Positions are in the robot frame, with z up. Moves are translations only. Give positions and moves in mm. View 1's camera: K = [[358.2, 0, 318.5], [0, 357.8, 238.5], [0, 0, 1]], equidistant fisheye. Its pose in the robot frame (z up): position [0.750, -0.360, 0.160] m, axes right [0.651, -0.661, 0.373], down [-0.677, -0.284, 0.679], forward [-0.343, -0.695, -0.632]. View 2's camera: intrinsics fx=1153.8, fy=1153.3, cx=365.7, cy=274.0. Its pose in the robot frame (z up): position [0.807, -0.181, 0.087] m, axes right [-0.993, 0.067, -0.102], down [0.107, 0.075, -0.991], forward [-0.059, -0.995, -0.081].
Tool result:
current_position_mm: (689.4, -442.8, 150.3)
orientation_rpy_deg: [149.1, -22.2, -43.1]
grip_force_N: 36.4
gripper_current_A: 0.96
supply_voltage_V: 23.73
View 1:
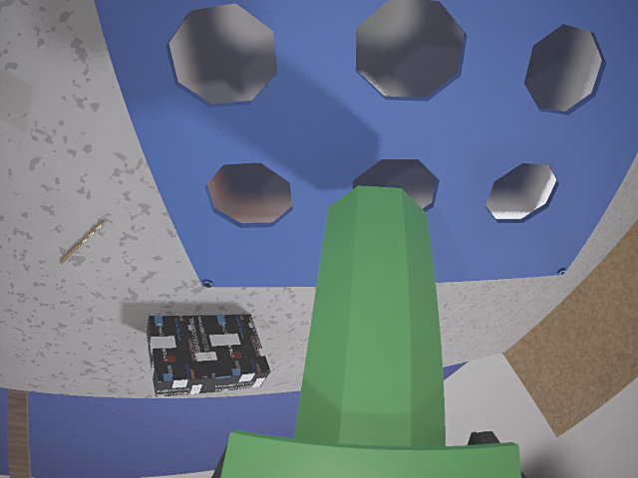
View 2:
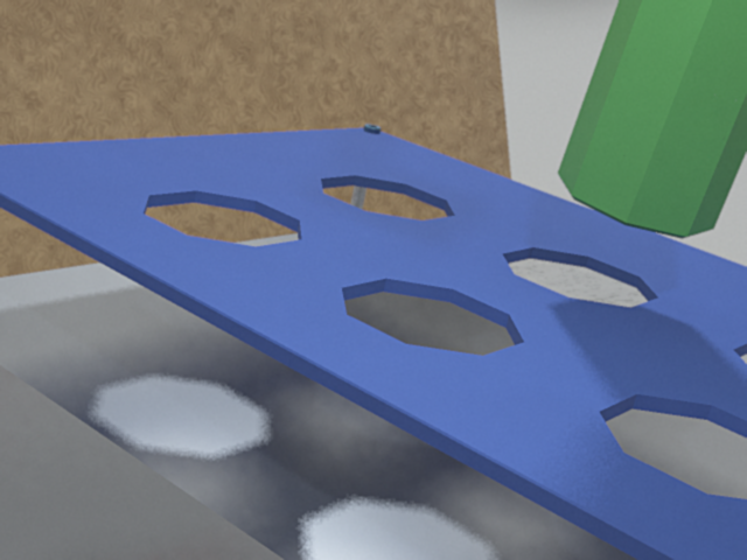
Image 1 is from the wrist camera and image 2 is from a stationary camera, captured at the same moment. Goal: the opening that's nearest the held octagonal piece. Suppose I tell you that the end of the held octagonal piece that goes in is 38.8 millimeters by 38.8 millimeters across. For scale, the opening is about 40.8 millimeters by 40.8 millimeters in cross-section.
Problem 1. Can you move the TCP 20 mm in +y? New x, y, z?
(689.4, -422.8, 150.3)
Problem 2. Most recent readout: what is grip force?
36.4 N
